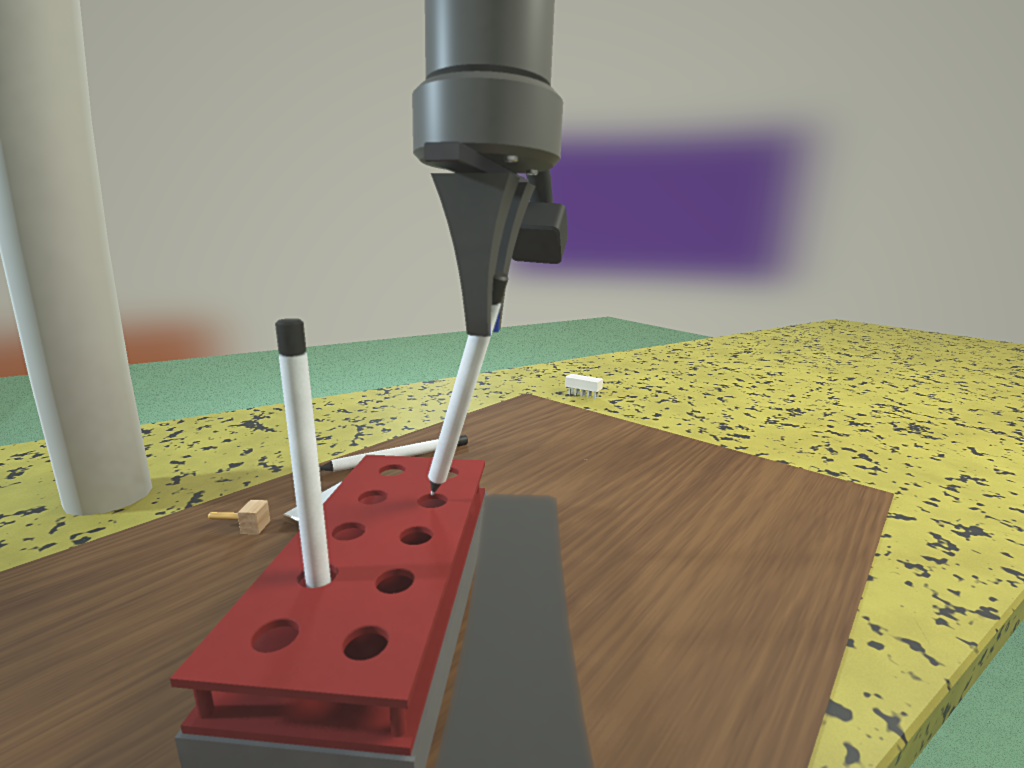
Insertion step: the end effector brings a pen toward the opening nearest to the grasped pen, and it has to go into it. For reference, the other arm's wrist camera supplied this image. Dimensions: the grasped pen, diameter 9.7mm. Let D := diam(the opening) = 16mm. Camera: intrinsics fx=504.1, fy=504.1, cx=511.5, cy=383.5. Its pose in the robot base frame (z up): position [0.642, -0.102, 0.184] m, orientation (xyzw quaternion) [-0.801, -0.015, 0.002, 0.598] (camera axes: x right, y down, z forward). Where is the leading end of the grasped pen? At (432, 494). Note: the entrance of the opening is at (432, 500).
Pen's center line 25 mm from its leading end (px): (442, 460)
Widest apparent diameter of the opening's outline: 29 px
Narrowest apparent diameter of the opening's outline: 14 px
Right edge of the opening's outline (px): (447, 499)
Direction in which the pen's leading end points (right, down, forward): [-0.29, 0.83, 0.48]
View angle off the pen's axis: 47 deg
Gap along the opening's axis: 4 mm
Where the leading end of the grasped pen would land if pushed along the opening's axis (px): (432, 500)
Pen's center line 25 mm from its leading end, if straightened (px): (430, 452)
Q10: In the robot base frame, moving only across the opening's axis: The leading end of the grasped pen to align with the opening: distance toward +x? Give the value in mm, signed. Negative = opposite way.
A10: 0
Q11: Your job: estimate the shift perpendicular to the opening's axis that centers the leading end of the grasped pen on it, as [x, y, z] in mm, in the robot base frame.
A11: [0.0, 0.8, 0.0]
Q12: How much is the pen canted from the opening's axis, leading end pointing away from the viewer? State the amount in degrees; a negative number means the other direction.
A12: 16
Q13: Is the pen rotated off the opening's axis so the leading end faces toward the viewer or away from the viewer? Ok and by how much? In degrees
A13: Away, 16 deg
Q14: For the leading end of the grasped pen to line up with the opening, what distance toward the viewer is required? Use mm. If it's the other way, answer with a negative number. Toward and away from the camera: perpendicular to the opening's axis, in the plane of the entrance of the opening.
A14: -1
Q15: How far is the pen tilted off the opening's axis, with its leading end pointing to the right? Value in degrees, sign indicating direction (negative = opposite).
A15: -14
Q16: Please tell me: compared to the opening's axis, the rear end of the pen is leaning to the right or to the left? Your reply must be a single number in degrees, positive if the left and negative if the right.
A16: -14
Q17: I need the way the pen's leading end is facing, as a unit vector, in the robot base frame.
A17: [-0.28, 0.21, -0.93]
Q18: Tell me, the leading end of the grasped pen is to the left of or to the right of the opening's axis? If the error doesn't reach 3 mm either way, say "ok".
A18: ok
